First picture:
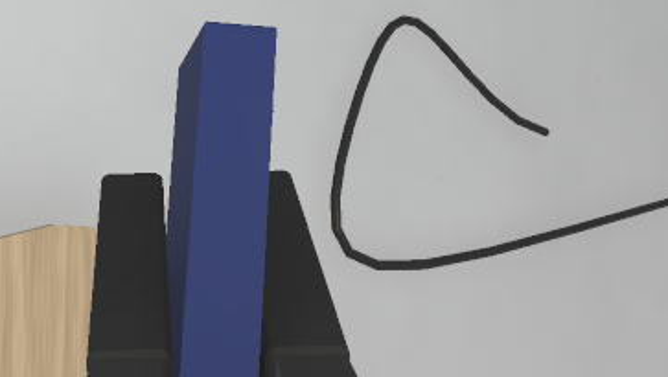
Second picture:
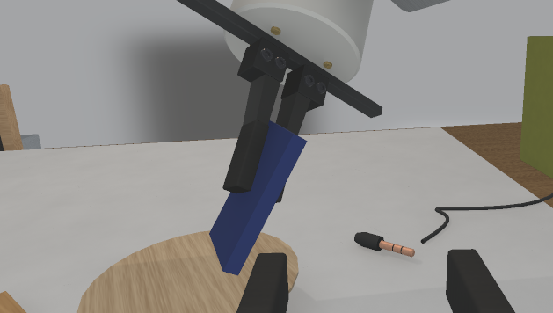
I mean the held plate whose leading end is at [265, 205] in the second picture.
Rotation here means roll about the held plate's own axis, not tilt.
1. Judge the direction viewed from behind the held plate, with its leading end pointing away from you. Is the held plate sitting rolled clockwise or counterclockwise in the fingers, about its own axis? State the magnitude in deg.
0 degrees
